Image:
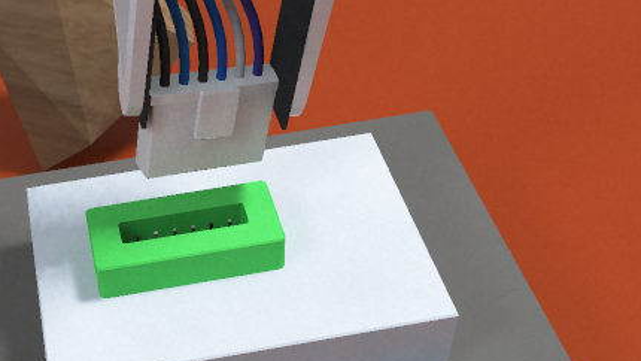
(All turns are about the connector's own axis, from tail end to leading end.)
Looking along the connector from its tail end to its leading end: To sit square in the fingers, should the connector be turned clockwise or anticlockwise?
Clockwise
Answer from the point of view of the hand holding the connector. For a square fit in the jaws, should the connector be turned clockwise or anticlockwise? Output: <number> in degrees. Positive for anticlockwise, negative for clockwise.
-13
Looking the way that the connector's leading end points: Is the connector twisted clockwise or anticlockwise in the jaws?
Anticlockwise
